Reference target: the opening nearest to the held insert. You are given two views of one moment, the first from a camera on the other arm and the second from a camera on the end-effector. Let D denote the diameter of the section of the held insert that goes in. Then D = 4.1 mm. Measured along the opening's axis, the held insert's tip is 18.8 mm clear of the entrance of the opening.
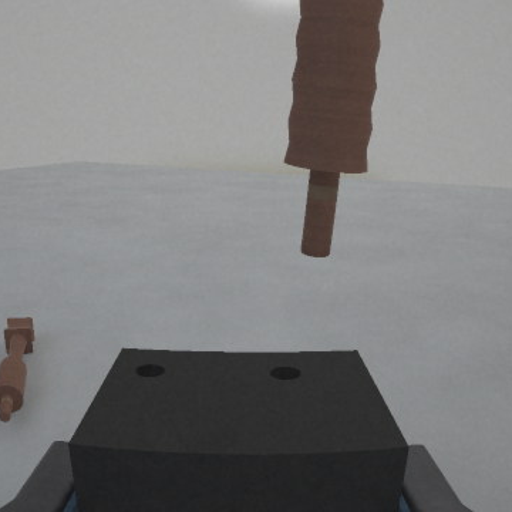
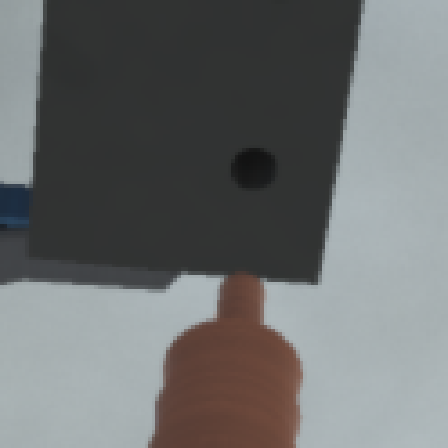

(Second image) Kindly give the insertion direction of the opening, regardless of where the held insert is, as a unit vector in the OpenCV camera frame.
[0.03, -0.33, 0.94]
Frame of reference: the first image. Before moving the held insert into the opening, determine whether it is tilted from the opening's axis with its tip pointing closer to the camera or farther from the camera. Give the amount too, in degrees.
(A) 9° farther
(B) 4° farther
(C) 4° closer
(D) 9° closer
B
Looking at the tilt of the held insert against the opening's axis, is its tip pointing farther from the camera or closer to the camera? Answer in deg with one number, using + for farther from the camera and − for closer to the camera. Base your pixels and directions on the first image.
4
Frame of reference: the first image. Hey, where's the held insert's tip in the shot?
(315, 253)
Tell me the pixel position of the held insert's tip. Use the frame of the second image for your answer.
(242, 291)
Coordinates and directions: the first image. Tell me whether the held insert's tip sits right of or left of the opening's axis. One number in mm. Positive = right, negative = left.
3.6
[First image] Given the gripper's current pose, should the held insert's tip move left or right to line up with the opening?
left
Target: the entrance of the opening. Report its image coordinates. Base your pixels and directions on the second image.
(253, 169)
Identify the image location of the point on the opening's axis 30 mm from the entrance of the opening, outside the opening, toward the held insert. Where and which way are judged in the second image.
(268, 324)
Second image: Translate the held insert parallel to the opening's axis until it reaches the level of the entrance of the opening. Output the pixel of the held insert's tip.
(236, 198)
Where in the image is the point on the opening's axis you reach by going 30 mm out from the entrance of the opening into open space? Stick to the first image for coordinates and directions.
(291, 171)
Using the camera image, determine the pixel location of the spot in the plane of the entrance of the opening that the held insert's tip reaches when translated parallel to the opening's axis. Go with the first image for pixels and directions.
(309, 376)
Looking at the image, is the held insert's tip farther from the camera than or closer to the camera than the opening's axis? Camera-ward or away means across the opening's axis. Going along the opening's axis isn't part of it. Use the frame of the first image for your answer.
closer
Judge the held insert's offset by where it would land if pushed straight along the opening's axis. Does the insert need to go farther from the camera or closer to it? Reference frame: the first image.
Farther from the camera, by 0.9 mm.
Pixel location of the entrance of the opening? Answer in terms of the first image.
(285, 373)
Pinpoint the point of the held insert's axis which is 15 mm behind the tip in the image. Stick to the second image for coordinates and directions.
(230, 395)
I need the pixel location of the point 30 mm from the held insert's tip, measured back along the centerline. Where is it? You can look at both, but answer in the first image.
(338, 34)
